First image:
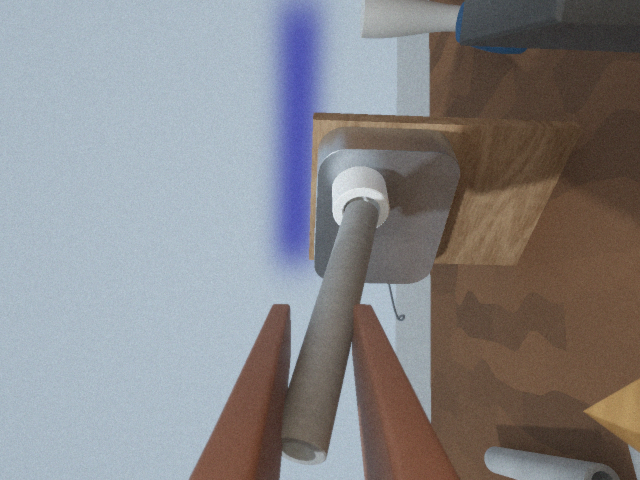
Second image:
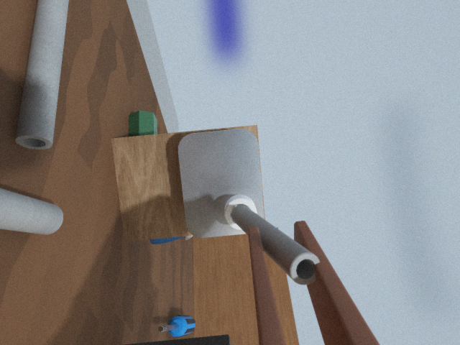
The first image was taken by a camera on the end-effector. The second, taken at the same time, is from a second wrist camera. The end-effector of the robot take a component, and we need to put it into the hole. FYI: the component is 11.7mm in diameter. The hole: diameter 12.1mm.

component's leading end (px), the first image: (361, 214)
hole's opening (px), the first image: (361, 211)
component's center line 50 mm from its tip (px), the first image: (330, 329)
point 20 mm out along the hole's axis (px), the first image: (365, 252)
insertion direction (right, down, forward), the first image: [0.00, -0.68, 0.74]
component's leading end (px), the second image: (240, 214)
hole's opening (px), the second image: (240, 214)
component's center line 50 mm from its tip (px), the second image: (272, 240)
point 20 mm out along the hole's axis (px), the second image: (242, 222)
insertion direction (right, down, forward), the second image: [-0.01, -0.10, 1.00]
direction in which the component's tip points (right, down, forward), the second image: [-0.24, -0.10, 0.96]
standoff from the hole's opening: 1.5 mm
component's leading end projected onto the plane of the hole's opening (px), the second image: (240, 214)
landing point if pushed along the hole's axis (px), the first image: (361, 211)
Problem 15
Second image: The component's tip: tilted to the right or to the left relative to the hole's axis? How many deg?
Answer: left, 13°
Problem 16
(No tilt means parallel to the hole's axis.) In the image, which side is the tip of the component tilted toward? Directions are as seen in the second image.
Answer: Left
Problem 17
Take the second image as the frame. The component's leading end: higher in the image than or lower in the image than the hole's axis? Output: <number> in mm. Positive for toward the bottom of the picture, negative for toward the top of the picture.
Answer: 0.0
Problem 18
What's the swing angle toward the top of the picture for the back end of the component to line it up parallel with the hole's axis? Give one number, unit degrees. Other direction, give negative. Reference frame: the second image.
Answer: +1
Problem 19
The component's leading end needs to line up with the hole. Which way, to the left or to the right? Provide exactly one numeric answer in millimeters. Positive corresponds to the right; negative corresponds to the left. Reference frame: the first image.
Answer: -0.1
